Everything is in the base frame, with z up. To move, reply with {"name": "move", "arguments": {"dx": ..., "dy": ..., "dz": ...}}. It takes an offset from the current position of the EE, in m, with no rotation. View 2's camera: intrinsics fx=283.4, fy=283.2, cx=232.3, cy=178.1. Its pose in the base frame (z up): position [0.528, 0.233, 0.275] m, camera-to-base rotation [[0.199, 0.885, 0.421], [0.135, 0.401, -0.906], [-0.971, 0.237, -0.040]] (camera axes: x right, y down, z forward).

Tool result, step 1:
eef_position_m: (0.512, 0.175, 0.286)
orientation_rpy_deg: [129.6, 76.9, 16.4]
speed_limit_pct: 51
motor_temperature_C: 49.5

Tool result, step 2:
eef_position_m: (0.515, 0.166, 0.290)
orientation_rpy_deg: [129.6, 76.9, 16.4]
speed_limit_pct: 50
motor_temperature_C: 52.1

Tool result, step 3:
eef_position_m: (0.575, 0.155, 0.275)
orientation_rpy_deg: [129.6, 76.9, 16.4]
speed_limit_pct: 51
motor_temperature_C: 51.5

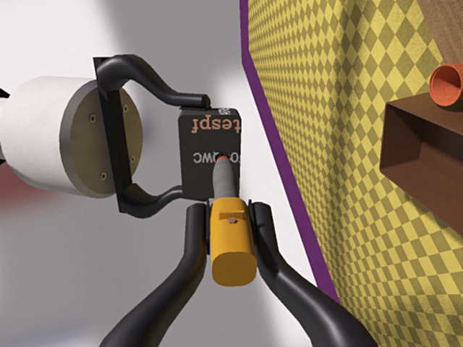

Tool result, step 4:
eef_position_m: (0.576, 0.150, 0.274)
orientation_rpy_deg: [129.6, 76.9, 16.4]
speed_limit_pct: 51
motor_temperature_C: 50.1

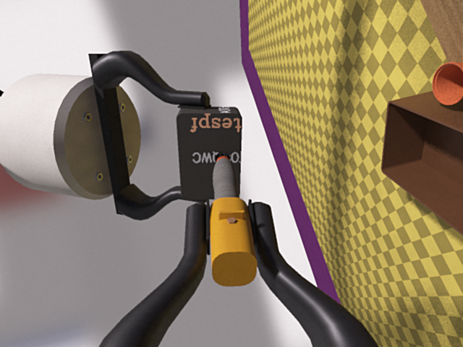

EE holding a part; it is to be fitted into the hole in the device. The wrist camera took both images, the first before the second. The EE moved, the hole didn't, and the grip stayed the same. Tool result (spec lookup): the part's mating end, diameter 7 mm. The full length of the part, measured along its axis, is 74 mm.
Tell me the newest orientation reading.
[129.6, 76.9, 16.4]
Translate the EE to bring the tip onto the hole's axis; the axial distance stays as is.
{"name": "move", "arguments": {"dx": 0.000, "dy": 0.000, "dz": 0.000}}
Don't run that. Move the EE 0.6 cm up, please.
{"name": "move", "arguments": {"dx": 0.000, "dy": 0.000, "dz": 0.006}}
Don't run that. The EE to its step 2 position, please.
{"name": "move", "arguments": {"dx": -0.061, "dy": 0.016, "dz": 0.016}}
